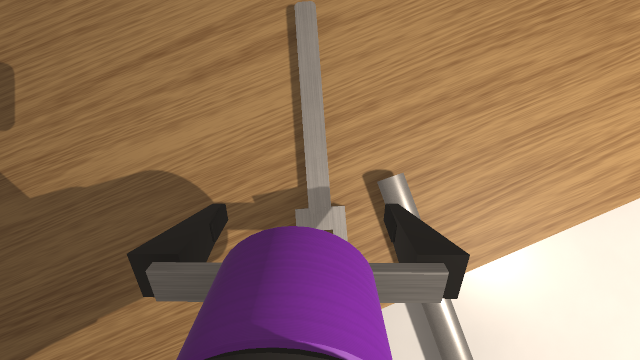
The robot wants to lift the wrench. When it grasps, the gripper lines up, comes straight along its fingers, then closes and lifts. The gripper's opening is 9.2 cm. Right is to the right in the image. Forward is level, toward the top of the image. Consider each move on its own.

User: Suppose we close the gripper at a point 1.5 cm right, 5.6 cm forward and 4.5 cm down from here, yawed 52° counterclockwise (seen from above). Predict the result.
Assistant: It slips out of the fingers as they lift.

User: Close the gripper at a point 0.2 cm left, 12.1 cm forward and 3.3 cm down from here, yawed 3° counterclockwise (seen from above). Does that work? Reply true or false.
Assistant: false

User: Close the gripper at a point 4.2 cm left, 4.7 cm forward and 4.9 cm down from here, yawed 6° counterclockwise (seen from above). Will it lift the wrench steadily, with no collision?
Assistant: No

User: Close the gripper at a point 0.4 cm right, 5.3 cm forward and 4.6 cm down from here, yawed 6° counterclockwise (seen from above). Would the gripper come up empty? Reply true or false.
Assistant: false

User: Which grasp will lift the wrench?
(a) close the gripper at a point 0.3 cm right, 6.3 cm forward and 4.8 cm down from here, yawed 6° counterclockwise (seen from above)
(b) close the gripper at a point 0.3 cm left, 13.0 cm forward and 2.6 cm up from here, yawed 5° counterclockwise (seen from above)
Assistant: (a)

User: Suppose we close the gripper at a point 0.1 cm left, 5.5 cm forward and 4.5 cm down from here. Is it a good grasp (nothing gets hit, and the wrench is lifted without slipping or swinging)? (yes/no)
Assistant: yes

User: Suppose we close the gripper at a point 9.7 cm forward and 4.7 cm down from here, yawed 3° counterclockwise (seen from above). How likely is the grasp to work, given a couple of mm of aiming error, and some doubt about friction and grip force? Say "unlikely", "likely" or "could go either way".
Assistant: likely

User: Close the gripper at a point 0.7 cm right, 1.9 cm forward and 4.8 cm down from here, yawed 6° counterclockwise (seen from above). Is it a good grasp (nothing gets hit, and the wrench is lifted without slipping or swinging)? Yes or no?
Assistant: No
